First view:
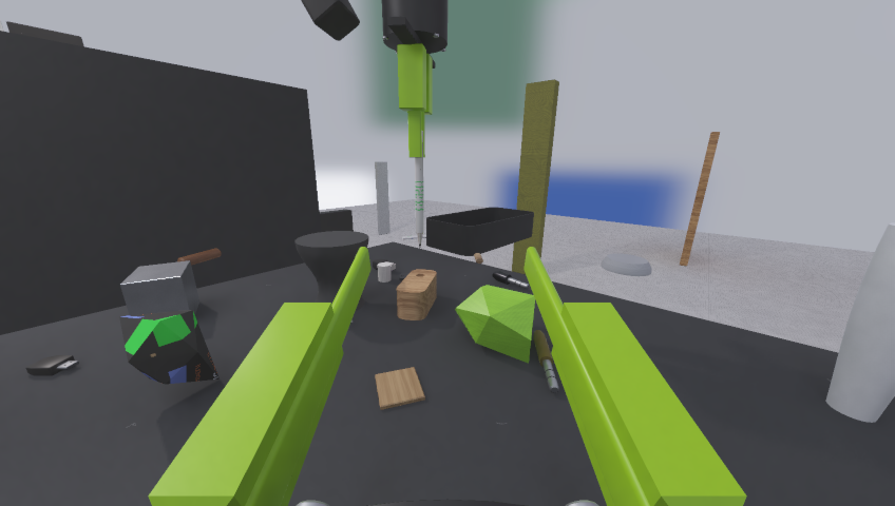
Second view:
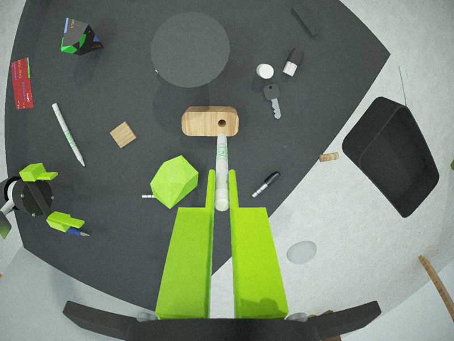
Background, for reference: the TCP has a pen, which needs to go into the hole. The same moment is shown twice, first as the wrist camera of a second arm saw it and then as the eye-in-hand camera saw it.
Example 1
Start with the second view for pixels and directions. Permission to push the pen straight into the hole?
Yes. It's lined up and straight, so push it straight in.
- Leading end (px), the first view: (420, 247)
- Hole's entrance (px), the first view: (420, 275)
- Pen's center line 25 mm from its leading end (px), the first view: (419, 224)
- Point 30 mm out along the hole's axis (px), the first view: (420, 248)
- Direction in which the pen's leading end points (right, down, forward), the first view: [-0.01, 0.96, 0.28]
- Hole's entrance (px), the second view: (222, 123)
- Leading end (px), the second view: (222, 132)
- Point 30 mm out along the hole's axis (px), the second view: (222, 132)
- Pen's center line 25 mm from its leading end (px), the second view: (222, 141)
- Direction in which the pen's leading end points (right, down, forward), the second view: [0.00, -0.51, 0.86]
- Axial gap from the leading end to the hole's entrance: 30.9 mm
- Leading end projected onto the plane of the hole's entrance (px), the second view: (222, 123)
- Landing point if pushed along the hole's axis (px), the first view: (420, 275)

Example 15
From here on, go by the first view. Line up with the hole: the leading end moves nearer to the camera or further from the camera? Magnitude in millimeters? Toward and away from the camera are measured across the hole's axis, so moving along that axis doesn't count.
0.1 mm nearer
